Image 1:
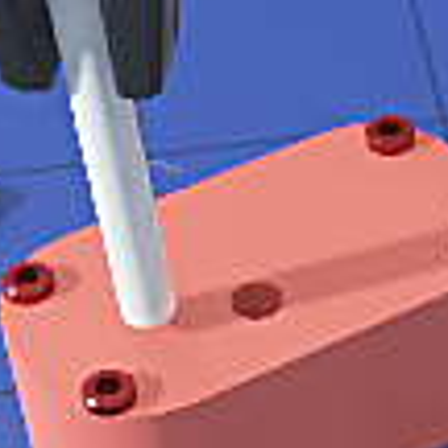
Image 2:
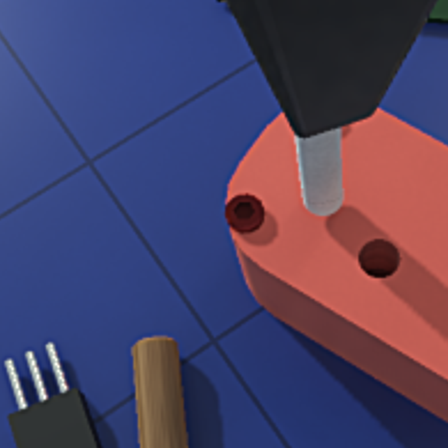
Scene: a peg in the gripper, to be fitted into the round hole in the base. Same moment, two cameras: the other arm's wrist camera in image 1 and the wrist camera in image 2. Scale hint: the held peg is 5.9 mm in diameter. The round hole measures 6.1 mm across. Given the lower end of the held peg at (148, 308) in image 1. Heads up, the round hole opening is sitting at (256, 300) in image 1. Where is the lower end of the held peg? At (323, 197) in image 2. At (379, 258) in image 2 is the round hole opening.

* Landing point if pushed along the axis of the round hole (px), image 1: (151, 324)
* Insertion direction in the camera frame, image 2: [0.01, 0.34, 0.94]

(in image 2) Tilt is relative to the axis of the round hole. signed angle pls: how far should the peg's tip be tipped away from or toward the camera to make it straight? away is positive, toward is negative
+2°
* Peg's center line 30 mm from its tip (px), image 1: (97, 81)
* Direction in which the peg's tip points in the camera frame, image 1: [0.05, 0.59, 0.80]

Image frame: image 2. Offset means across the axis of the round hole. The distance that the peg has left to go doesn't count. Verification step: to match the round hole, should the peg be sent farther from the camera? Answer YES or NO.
NO
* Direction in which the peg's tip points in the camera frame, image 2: [0.02, 0.37, 0.93]
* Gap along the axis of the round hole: 2.4 mm
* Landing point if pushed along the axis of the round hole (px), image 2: (323, 204)
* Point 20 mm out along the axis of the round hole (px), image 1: (239, 157)

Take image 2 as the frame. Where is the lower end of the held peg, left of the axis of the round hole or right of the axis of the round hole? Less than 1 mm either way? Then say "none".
Left

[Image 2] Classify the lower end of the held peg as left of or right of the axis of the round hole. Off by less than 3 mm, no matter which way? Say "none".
Left
